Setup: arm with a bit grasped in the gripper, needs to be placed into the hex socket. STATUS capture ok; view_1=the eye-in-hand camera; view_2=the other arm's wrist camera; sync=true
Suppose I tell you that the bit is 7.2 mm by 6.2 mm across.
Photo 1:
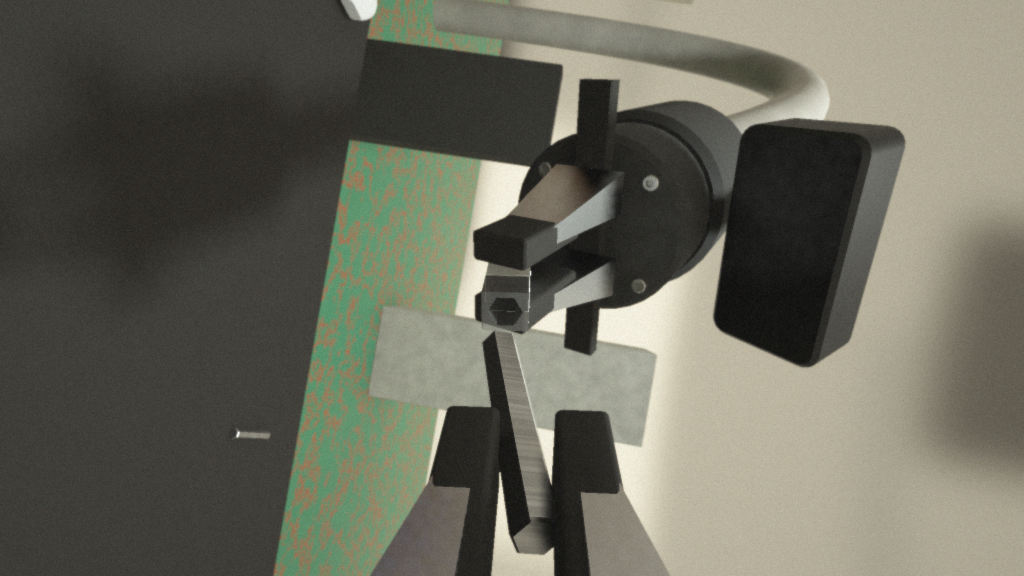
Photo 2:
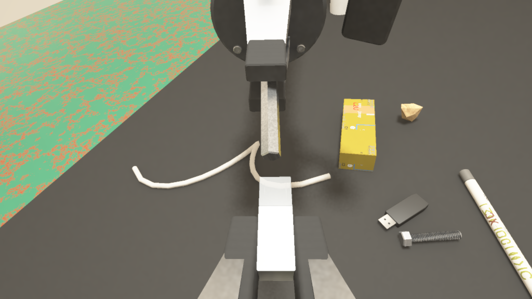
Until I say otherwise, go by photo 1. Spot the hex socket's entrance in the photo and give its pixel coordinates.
(505, 311)

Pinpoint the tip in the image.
(499, 343)

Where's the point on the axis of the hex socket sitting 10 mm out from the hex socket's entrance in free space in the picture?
(502, 333)

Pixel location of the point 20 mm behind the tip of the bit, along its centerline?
(511, 405)

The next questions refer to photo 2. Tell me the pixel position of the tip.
(271, 157)

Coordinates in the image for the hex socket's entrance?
(275, 185)

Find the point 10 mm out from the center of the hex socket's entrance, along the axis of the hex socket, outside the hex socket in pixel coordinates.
(275, 160)

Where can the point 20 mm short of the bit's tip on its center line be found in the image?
(270, 110)

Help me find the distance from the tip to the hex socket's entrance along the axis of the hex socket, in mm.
11.8

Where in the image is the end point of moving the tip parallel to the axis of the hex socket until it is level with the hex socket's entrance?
(271, 186)

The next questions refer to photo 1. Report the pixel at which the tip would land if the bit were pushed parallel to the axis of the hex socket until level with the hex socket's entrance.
(502, 317)

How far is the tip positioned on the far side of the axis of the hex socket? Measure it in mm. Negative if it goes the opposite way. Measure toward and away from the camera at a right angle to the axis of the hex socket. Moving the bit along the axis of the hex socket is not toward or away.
1.4

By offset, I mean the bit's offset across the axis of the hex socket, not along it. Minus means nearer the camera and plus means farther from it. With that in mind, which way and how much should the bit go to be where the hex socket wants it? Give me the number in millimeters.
-1.4 mm

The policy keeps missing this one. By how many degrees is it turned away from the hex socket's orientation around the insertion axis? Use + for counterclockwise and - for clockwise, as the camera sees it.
-13°

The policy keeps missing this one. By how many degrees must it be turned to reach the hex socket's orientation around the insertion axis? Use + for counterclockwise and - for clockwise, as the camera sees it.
13°

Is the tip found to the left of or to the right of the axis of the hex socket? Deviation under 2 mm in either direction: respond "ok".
ok
